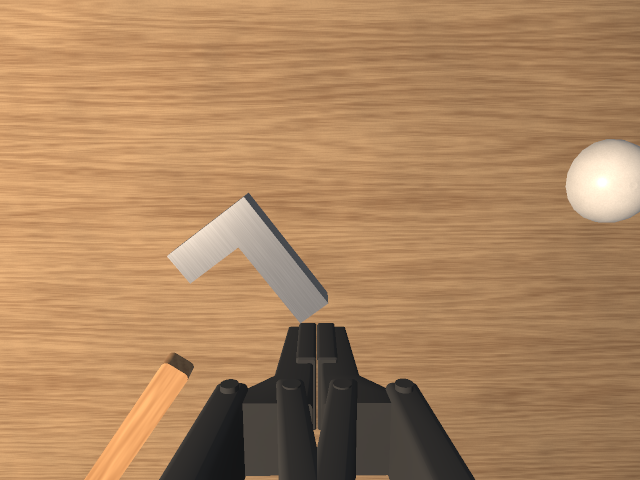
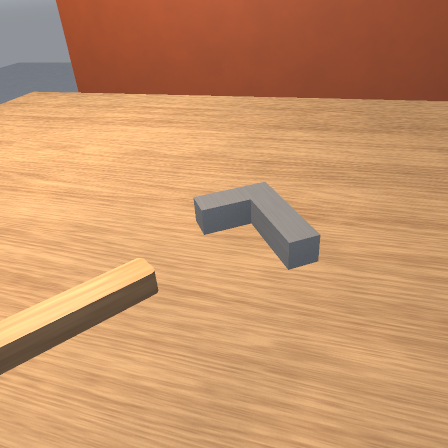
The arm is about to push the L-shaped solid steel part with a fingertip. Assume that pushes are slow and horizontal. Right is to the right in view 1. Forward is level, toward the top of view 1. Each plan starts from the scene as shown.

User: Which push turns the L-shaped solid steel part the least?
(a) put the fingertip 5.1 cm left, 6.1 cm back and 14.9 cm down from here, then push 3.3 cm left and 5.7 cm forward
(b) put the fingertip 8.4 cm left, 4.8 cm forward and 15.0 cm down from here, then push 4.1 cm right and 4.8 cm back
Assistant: (b)

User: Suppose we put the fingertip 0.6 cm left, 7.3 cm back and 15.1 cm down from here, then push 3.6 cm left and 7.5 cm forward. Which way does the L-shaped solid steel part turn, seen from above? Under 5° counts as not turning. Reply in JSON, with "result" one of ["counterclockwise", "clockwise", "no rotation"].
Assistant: {"result": "counterclockwise"}

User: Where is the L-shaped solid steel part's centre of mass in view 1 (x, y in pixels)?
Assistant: (253, 254)

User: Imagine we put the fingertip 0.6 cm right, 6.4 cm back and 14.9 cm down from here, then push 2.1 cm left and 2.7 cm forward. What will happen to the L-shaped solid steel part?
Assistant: It slides along with almost no turn.

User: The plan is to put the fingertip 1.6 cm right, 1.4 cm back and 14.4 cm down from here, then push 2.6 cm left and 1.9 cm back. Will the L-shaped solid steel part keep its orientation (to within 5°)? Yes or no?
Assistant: No

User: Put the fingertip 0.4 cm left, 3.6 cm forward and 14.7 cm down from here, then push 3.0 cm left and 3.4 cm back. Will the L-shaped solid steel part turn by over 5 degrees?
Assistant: No

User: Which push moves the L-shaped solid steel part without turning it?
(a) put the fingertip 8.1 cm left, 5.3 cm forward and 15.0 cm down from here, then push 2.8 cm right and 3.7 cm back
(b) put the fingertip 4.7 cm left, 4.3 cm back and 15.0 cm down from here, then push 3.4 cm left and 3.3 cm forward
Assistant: (a)

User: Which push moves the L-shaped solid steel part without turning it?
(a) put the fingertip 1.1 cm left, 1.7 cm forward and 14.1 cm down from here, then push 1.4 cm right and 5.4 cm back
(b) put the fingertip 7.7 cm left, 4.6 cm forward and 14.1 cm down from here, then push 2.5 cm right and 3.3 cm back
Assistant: (b)

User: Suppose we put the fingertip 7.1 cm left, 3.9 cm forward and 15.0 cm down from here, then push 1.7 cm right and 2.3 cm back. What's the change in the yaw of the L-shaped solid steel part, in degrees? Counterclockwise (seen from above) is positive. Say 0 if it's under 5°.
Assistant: 0
